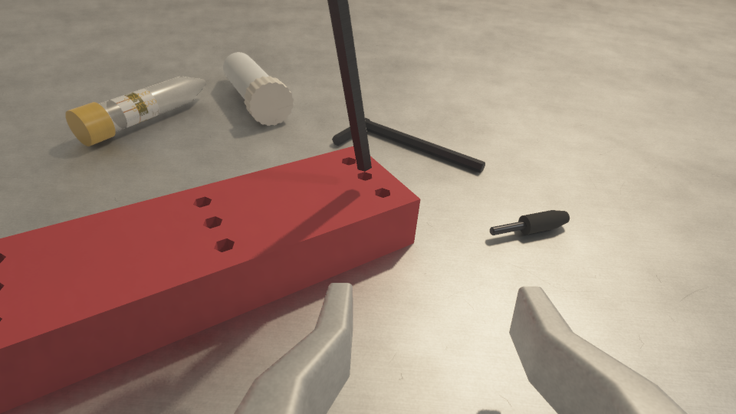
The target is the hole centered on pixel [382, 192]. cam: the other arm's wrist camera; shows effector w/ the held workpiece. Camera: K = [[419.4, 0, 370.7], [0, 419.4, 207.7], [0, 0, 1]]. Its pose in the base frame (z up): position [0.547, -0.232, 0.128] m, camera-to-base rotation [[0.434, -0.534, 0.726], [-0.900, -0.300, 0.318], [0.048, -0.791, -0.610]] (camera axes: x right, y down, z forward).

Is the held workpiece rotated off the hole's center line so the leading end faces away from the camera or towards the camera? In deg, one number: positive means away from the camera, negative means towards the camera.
11
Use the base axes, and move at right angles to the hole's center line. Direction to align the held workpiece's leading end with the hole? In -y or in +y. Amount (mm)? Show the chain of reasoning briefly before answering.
Move right ≈ 8.3 mm, along [0.40, -0.92, 0.00]
Move away from the camera ≈ -5.0 mm, along [0.92, 0.40, 0.00]
y: 8.3 × -0.92 + -5.0 × 0.4 = -9.6 mm
Final answer: 9.6 mm -y
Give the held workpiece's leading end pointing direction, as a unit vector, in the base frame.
[0.23, -0.06, -0.97]
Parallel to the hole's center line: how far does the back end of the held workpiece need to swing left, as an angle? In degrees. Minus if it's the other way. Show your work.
Leading end at (364, 166)
50 mm back along its center line: (346, 56)
If it were straight, that would be at (370, 44)
The difference has a component of 21.4 px left
At about 2.95 px/mm, that's 21.4 / 2.95 = 7.3 mm
Its back end leans asin(7.3 / 50) = 8° that way, so its leading end points right
Final answer: -8
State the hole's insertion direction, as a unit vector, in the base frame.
[0.00, 0.00, -1.00]
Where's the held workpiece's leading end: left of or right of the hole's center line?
left
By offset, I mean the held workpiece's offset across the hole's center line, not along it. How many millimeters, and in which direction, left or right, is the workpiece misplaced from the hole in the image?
8.3 mm, left
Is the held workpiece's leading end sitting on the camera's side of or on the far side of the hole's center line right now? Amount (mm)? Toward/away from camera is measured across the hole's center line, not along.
5.0 mm to the far side
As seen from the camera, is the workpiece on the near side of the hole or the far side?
far
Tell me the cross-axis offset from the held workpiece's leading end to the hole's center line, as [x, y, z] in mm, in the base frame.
[-1.2, -9.6, 0.0]
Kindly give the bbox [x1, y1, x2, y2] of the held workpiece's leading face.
[358, 162, 370, 171]
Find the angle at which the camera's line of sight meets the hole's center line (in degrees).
55
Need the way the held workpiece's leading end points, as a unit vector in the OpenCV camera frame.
[0.11, 0.66, 0.74]
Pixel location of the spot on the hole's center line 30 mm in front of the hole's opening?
(387, 128)
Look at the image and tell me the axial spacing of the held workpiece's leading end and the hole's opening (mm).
9.3
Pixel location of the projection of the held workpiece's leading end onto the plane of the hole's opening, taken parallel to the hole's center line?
(363, 185)
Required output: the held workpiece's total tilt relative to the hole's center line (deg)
14
